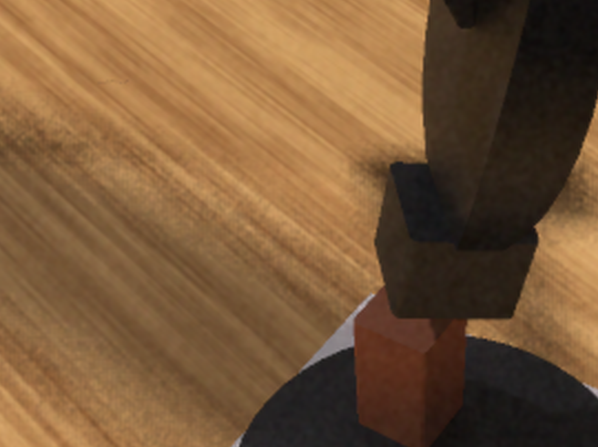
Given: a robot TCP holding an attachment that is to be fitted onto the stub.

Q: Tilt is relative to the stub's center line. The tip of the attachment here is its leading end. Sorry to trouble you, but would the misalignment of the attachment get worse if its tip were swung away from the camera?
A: No
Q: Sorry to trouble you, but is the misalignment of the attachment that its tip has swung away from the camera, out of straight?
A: No
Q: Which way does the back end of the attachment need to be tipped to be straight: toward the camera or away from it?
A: The back end needs to be tipped toward the camera.
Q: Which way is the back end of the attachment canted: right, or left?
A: It's canted right.
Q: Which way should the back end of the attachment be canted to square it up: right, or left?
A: It should be canted left.
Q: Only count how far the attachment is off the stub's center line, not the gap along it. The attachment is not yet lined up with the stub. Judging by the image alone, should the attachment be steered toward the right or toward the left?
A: Toward the left
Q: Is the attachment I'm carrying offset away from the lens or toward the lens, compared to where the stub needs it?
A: It's offset toward the lens.
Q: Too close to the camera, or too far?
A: Too close.
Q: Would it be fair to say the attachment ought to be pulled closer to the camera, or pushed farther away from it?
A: pushed
